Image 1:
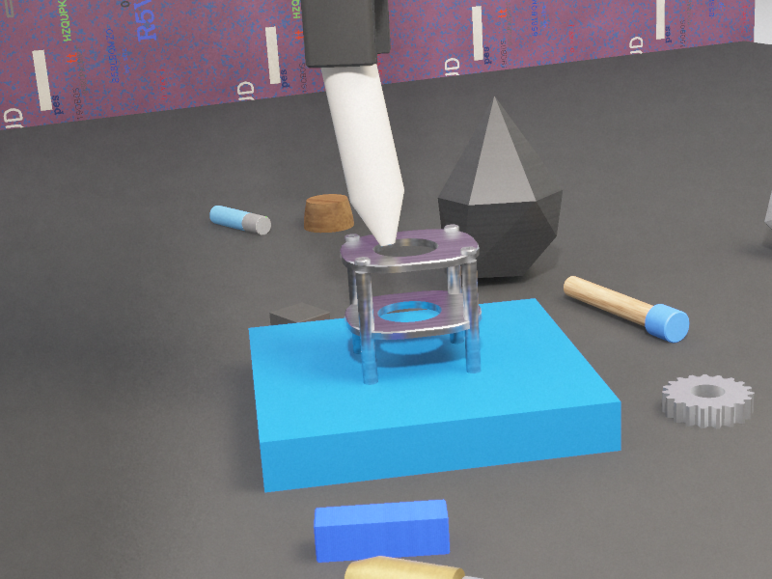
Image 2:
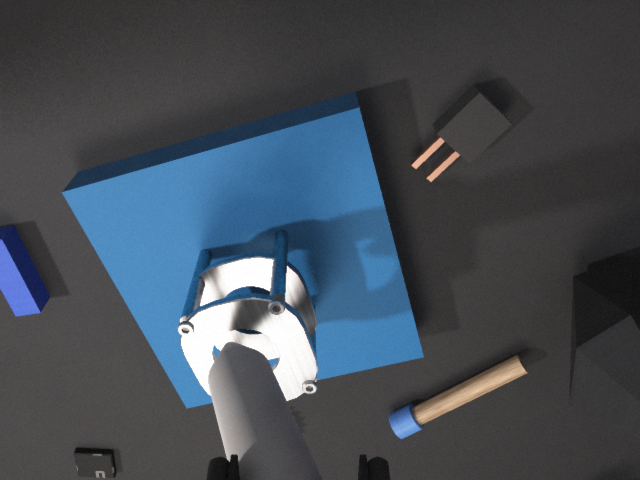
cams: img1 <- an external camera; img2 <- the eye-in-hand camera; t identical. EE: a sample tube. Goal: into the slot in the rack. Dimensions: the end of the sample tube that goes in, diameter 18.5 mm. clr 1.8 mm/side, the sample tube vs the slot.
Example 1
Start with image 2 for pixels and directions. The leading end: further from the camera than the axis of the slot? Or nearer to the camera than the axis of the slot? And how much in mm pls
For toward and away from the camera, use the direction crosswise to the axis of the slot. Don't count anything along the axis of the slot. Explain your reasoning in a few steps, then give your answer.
Image 2: leading end at (230, 348), slot at (246, 355)
Image 1: leading end at (388, 244), slot at (405, 247)
Let g be the gap along the axis, d the offset away from image 2's camera, and s the offset to the right in image 2
s ≈ -5.4 mm
In image 2 it looks -1.7 mm out along the axis: 0.68 g + 0.73 d + 0.01 s = -1.7
In image 1 it looks 1.2 mm out along the axis: 0.96 g - 0.09 d + 0.26 s = 1.2
Solving: g = 2.3 mm, d = -4.4 mm
Final answer: Nearer, 4.4 mm

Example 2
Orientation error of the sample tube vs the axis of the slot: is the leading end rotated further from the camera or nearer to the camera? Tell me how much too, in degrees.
Further, 15°

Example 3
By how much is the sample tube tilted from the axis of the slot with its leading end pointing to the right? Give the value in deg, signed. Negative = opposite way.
-15

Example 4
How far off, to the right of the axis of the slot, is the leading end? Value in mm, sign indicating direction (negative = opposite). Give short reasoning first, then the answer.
Leading end at (230, 348), slot at (246, 355)
Gap along the axis ≈ 2.3 mm
Pushed straight in, it lands at (230, 343)
Its miss has a component of 16.9 px to the left
Scale that way ≈ 3.12 px/mm
Offset = 16.9 / 3.12 = 5.4 mm
Final answer: -5.4

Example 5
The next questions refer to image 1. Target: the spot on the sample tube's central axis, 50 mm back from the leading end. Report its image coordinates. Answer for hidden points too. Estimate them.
(356, 99)

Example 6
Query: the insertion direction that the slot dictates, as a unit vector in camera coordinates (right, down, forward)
[0.06, 0.95, 0.30]

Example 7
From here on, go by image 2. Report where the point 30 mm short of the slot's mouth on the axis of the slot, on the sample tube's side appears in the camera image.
(236, 429)

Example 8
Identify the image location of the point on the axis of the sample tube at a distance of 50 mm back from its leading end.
(265, 449)

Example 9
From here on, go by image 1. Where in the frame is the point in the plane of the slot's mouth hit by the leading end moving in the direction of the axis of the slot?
(388, 251)

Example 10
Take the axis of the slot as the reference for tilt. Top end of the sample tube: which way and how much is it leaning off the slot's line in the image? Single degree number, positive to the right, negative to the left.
-9°
